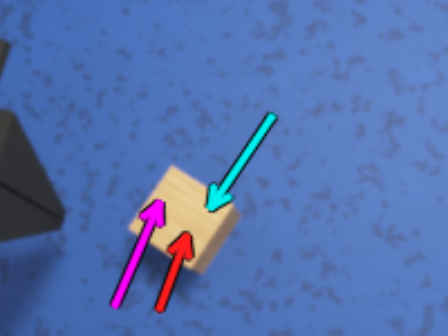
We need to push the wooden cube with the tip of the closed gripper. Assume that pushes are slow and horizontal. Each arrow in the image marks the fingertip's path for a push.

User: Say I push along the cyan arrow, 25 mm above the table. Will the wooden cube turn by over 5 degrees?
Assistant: Yes.
